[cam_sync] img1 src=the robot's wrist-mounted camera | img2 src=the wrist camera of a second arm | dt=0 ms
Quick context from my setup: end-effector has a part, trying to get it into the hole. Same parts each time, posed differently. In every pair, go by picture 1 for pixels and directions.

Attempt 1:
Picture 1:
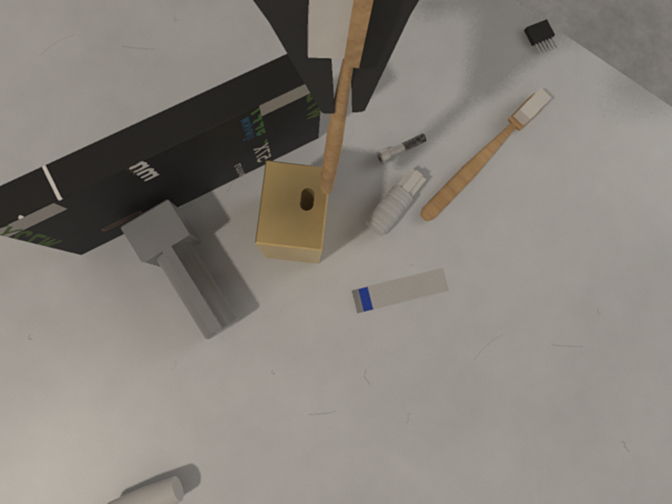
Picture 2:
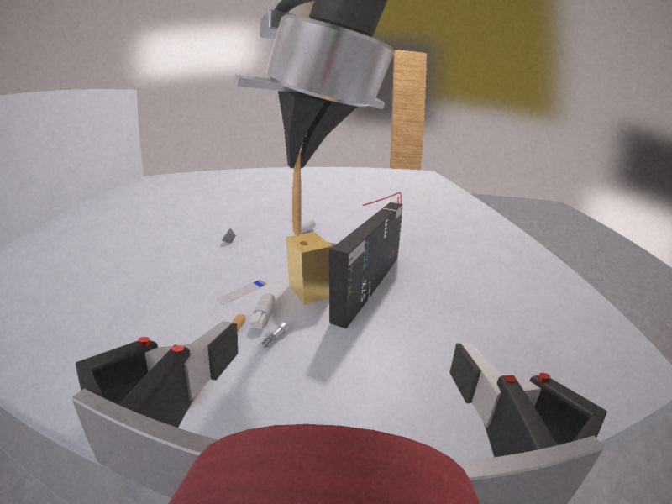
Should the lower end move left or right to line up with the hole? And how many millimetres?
9 mm left
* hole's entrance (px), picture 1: [307, 199]

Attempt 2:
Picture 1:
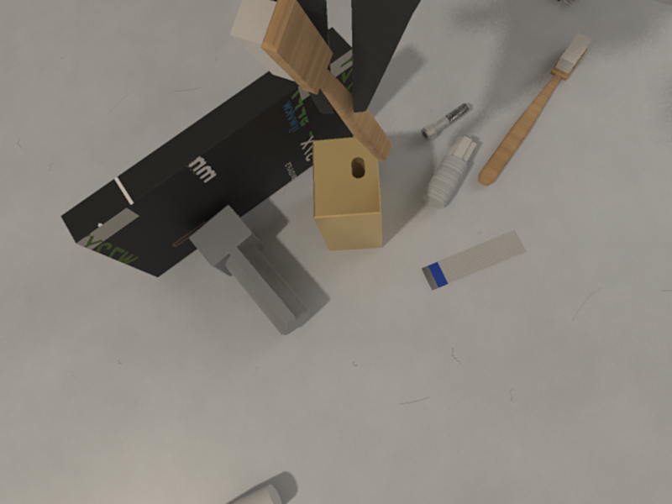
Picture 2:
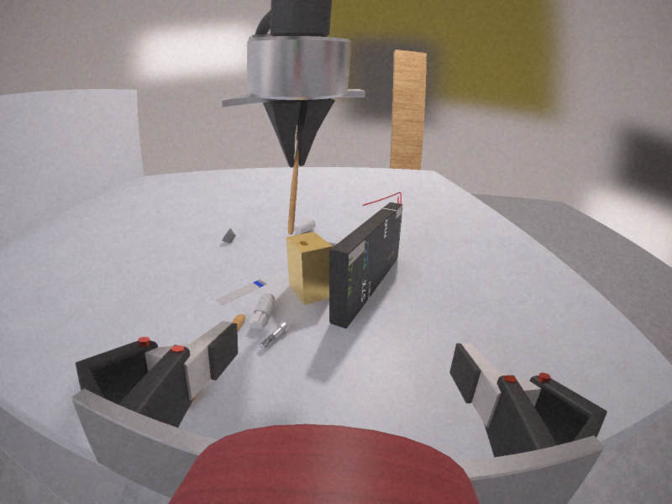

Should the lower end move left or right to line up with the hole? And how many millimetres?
13 mm left
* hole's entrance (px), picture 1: [358, 167]

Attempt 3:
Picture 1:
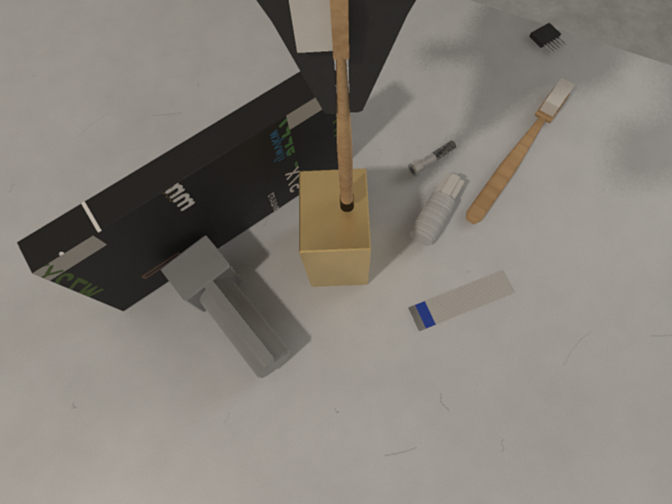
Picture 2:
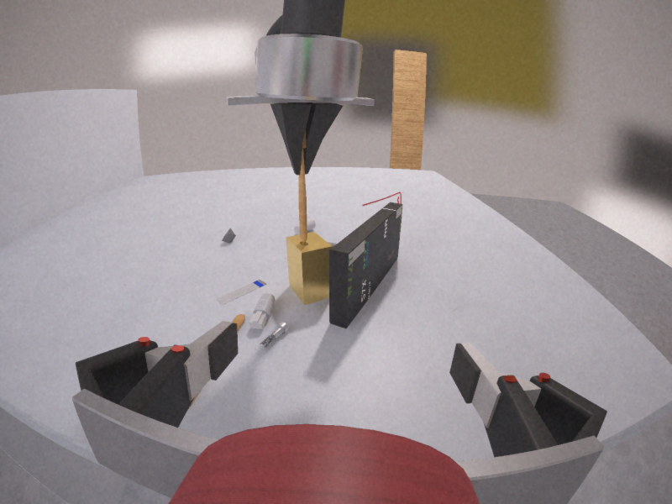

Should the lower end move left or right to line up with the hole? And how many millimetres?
0 mm
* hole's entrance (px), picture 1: [346, 201]

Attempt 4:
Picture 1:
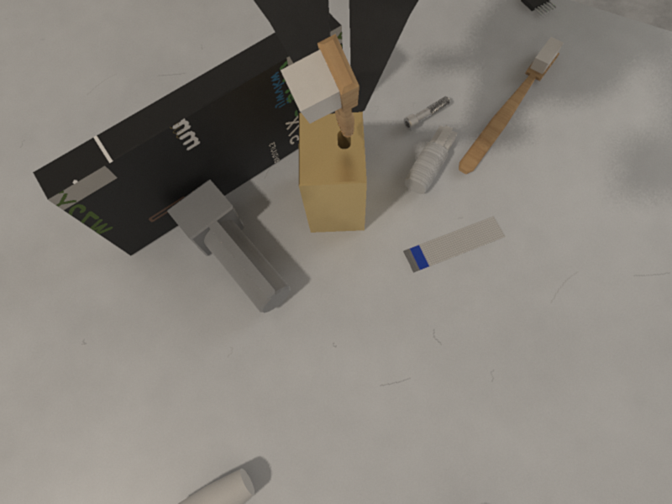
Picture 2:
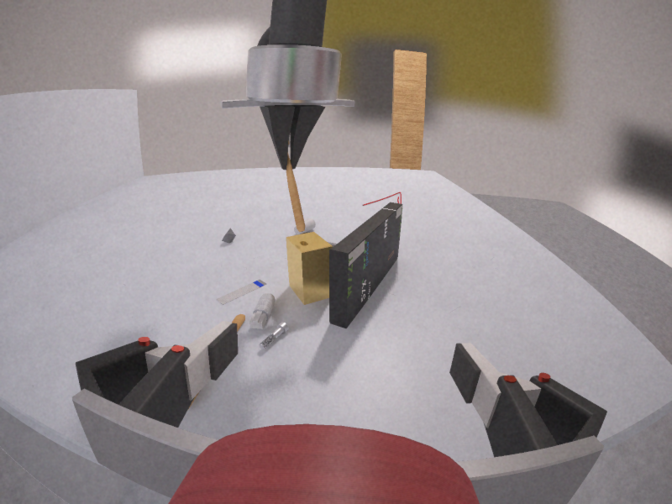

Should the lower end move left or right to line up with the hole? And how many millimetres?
1 mm left
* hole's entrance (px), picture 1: [344, 139]

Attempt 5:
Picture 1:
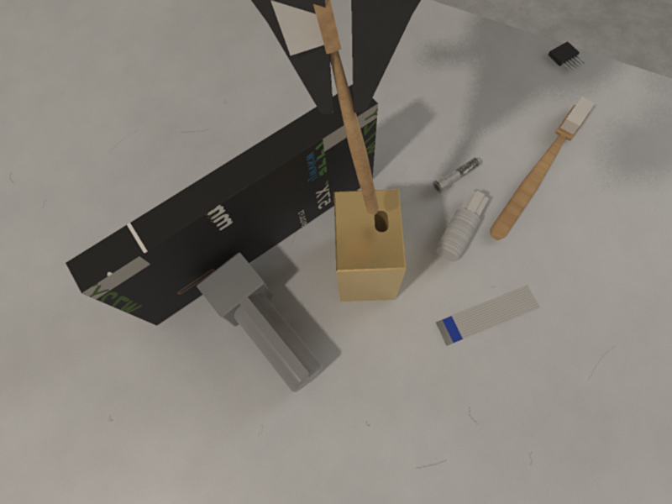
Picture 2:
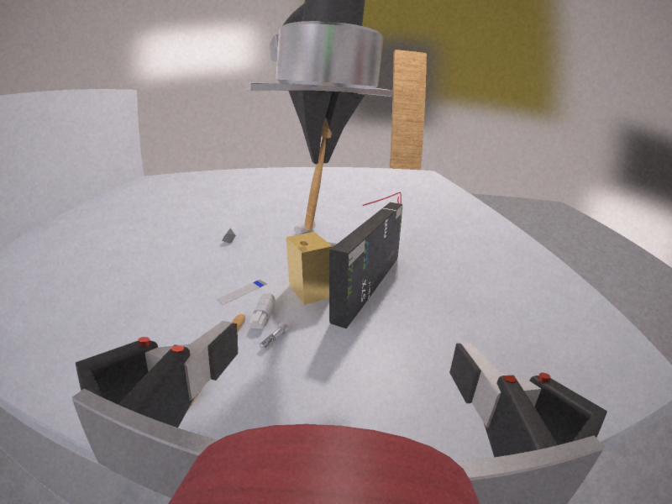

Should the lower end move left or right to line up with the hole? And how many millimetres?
5 mm right
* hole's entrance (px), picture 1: [381, 221]
